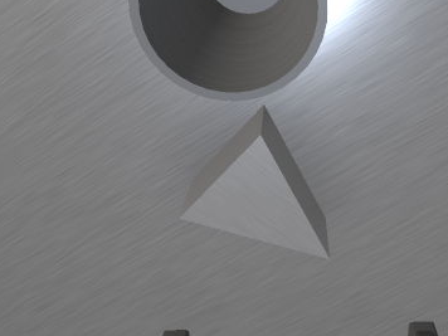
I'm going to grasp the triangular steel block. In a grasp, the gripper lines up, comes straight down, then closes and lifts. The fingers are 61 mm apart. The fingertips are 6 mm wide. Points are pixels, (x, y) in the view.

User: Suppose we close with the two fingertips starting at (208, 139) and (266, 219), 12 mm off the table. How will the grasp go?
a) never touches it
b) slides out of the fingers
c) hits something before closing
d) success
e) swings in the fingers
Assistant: c
